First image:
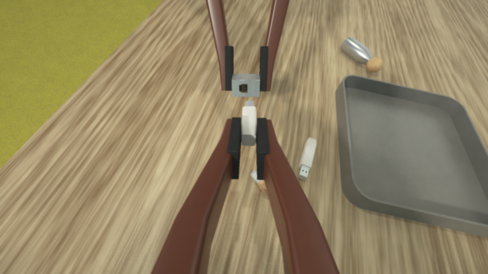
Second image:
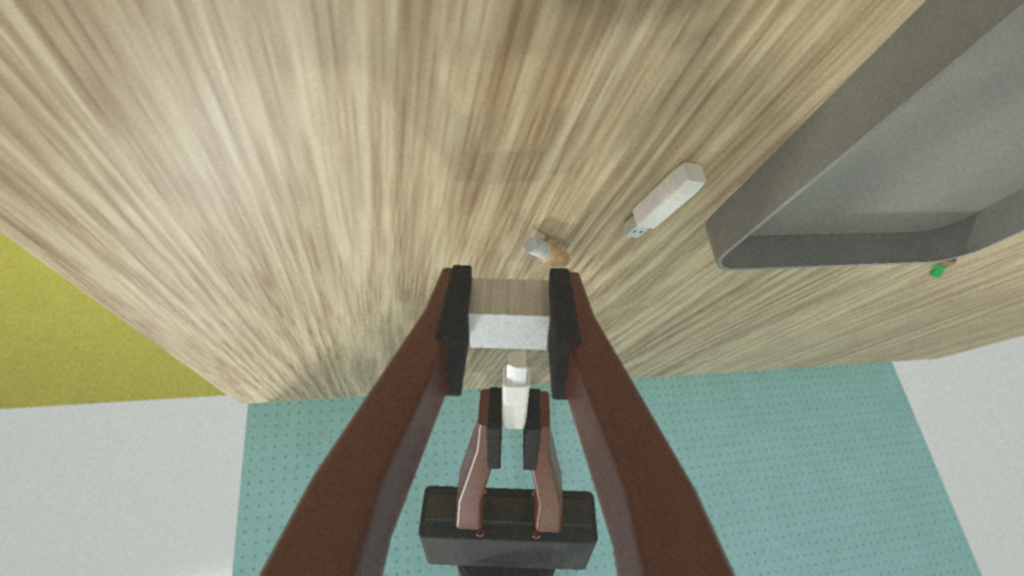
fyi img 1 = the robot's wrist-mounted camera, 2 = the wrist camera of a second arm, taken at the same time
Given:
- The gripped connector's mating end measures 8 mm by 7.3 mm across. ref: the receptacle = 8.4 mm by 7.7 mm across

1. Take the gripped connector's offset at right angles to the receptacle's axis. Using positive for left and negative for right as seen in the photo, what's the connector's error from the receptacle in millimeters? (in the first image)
-6.1 mm
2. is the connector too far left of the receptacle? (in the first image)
no
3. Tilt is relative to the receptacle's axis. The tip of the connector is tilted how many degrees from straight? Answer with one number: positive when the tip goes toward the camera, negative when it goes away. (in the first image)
+2.8°
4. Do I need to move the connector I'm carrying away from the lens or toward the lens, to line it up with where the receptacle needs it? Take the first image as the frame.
I need to move it toward the lens.
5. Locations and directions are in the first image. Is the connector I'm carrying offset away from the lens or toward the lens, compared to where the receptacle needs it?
It's offset away from the lens.
